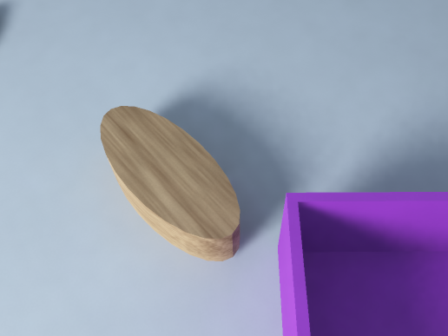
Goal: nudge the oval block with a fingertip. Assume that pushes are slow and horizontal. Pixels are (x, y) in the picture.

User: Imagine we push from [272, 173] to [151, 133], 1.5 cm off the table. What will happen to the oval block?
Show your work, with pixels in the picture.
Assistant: In the picture, it goes mostly left.
The center of mass is at [168, 179]. Projected to the push's height, it's at [167, 175].
The push's line passes above the center of mass.
Pushing left, above the center of mass, turns it counterclockwise.
Answer: It slides, and turns counterclockwise by about 15° (seen from above).
